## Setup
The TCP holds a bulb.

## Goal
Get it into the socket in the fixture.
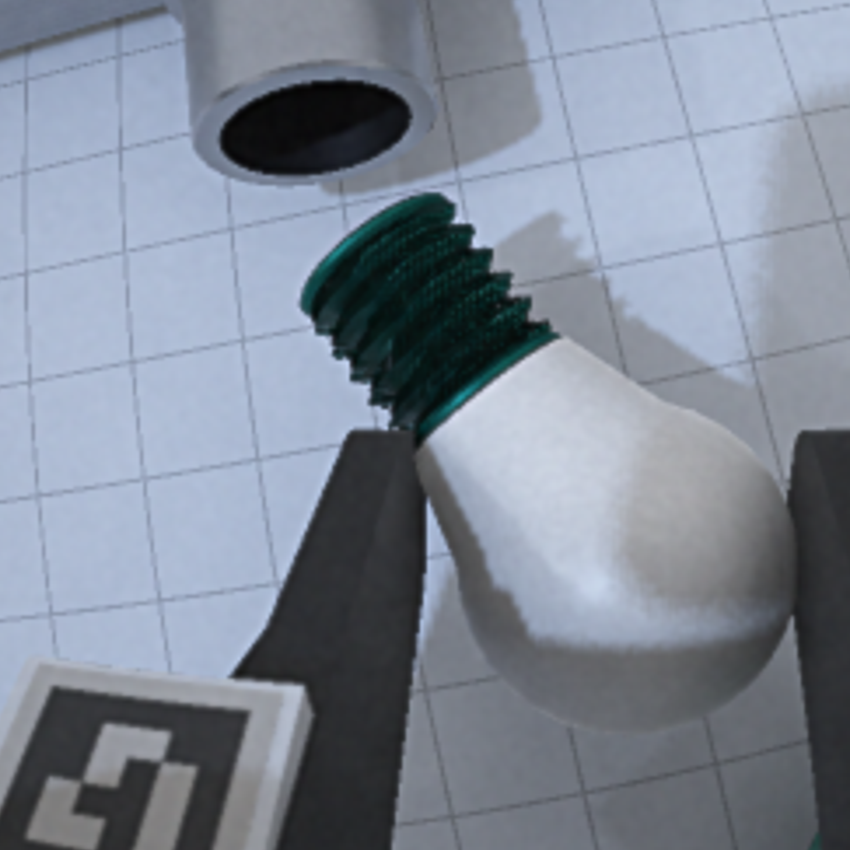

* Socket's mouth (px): [315, 131]
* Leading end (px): [371, 250]
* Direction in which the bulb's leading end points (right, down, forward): [-0.64, -0.75, 0.19]
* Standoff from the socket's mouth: 13.1 mm
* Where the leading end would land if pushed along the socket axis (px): [350, 121]
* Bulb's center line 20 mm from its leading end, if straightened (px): [414, 471]
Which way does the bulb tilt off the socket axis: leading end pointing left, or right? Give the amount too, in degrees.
27° left
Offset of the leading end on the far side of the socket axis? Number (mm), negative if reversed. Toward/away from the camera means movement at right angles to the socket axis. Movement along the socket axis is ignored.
-0.8
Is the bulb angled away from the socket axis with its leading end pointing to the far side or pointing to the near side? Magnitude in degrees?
2° to the near side
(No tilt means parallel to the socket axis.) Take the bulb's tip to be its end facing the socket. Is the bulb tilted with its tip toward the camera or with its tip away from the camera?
It's tilted 2° with its tip toward the camera.
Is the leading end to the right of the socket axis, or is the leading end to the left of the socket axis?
Right
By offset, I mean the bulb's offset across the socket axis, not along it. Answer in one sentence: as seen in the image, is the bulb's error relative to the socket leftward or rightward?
Its error is rightward.
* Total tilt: 27°
